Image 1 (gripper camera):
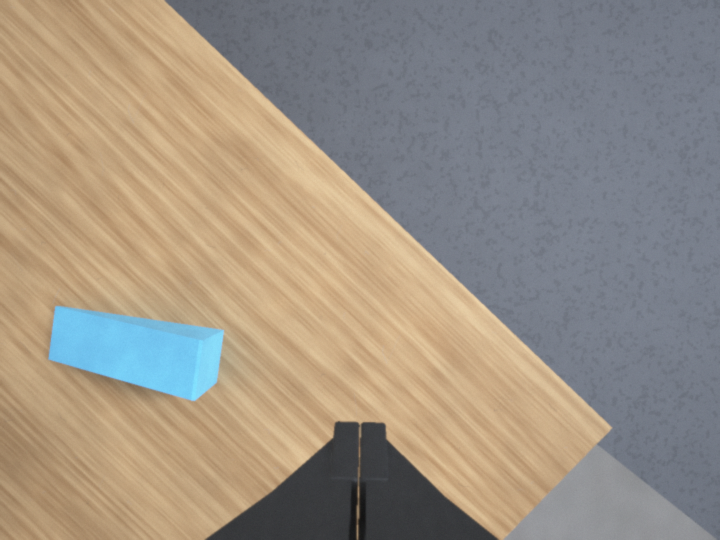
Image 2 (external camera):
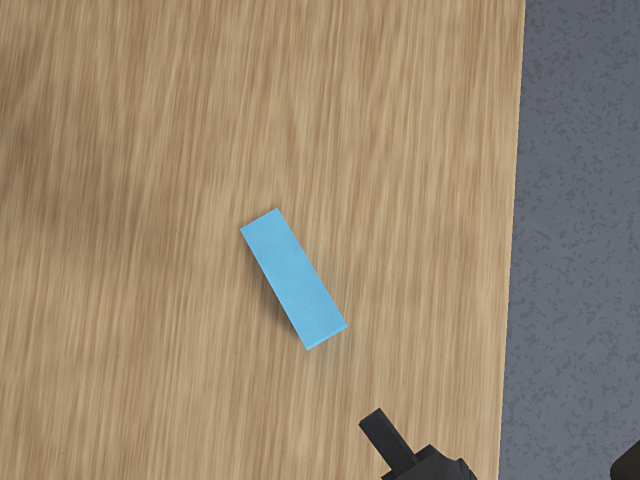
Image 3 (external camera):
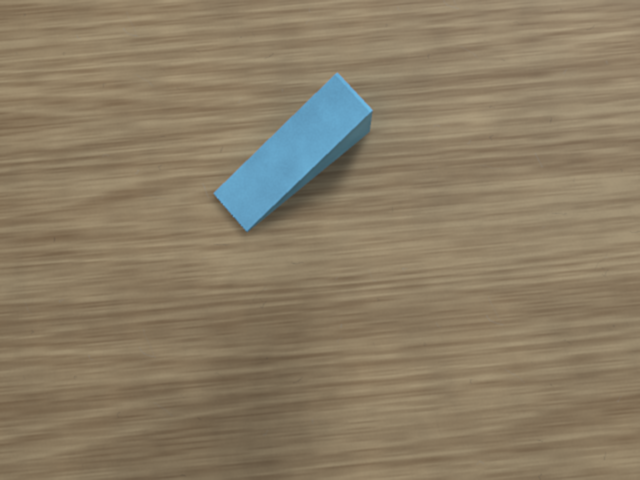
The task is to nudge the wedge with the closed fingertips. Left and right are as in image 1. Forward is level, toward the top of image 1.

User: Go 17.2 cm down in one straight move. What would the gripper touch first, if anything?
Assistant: The table
